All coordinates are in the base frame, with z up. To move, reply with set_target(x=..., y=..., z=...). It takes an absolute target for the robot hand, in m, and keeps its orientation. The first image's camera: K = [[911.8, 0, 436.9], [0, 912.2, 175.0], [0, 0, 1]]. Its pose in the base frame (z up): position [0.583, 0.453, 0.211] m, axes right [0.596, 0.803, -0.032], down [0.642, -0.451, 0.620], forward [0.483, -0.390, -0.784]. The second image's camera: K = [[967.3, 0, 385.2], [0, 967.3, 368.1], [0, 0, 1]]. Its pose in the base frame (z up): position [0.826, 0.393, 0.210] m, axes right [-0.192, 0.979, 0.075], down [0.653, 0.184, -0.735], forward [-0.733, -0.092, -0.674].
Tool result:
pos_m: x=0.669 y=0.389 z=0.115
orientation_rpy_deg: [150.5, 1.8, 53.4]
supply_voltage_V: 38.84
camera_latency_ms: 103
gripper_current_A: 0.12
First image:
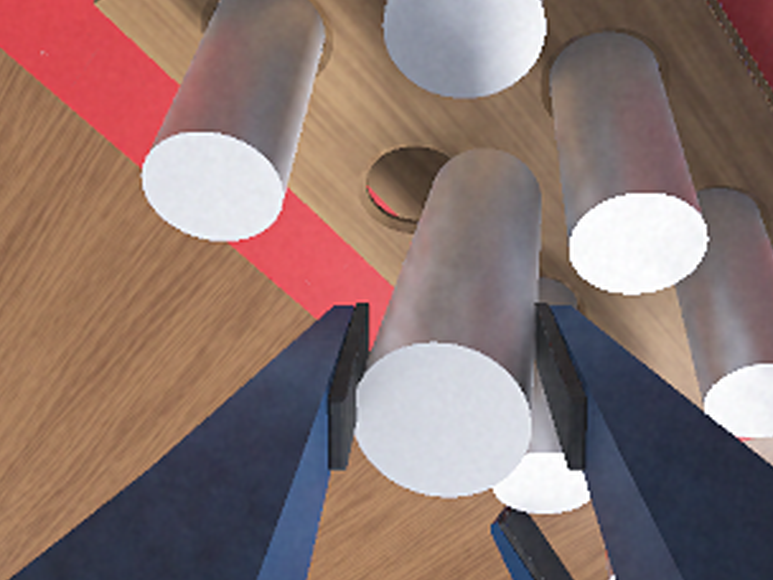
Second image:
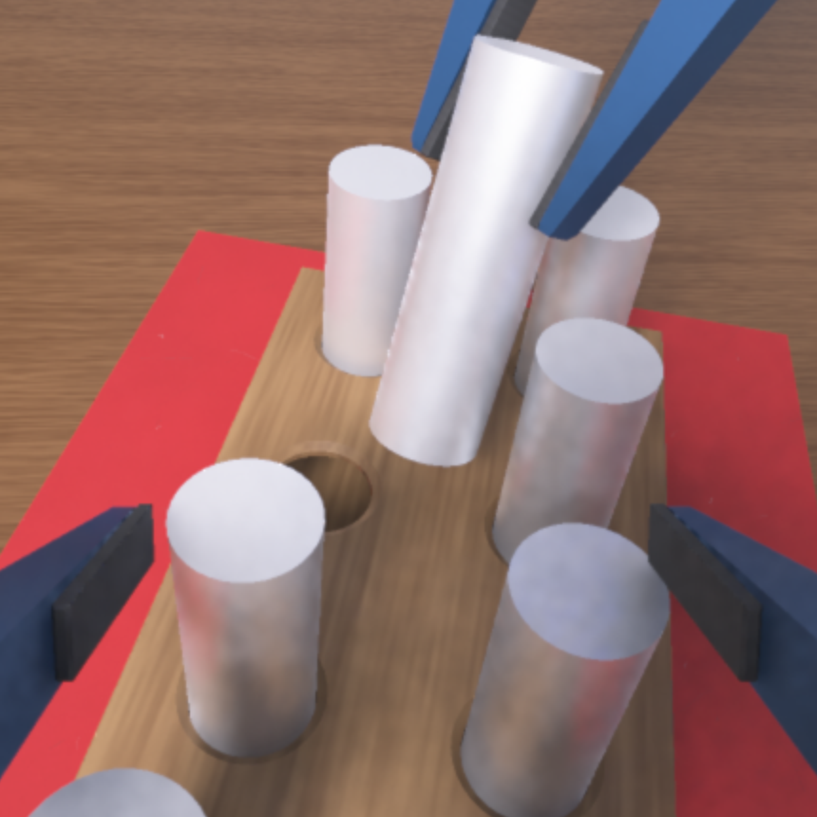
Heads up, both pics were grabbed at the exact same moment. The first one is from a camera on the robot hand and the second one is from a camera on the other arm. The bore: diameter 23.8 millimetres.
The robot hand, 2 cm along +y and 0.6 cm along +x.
set_target(x=0.675, y=0.409, z=0.115)
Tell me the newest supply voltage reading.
38.84 V
